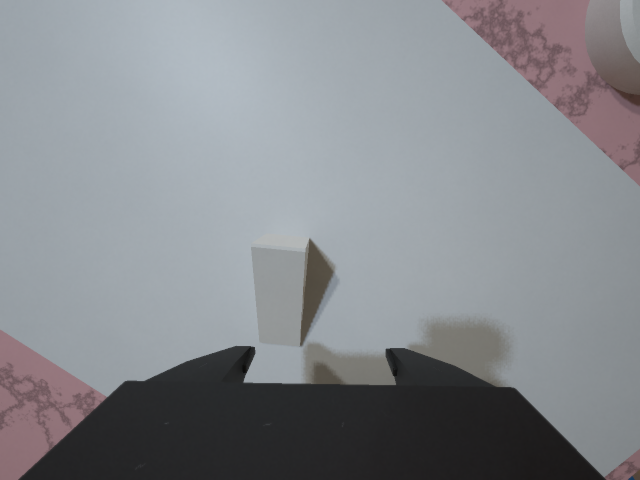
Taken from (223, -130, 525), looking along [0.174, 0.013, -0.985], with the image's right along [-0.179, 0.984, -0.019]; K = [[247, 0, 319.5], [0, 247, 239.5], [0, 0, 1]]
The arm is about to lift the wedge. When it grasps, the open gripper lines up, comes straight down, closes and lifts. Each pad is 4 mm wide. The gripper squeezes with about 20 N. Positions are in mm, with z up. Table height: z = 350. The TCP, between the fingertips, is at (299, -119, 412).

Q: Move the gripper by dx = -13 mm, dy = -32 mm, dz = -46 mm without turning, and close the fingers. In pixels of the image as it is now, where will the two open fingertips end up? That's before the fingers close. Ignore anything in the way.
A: (229, 283) and (326, 283)

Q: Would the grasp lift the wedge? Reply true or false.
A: true
